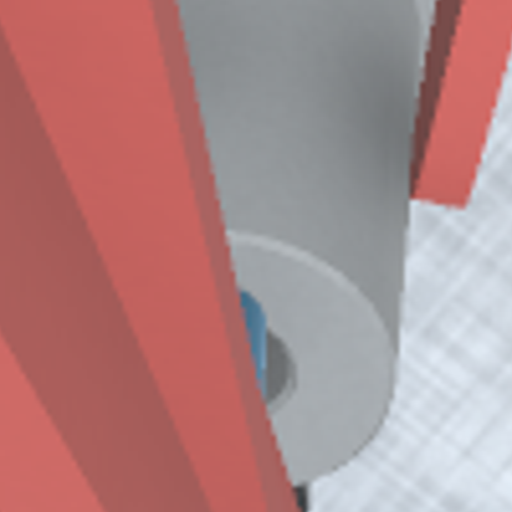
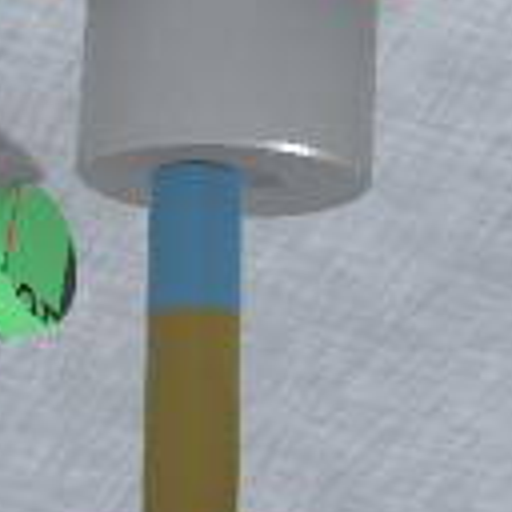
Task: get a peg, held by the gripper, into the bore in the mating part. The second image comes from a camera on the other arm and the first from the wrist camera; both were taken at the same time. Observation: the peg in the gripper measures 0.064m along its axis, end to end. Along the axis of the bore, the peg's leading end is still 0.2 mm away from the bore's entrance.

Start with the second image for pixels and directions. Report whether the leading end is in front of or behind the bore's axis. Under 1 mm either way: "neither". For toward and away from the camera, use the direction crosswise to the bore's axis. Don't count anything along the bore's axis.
In front

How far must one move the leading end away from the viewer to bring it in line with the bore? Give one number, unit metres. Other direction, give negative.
0.003

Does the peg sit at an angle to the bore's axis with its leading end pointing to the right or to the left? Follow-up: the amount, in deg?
Left, 2°

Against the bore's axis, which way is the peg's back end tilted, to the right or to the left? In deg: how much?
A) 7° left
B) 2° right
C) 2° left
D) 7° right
B
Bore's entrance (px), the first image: (226, 371)
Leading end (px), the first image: (214, 319)
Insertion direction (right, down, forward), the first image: [-0.01, -0.77, 0.64]
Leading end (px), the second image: (196, 171)
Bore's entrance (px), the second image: (224, 183)
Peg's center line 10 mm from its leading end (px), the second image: (193, 331)
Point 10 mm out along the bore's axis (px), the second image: (216, 339)
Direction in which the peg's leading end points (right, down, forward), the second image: [-0.04, -0.95, 0.31]
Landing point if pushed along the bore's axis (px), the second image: (196, 167)
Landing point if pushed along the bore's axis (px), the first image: (215, 316)
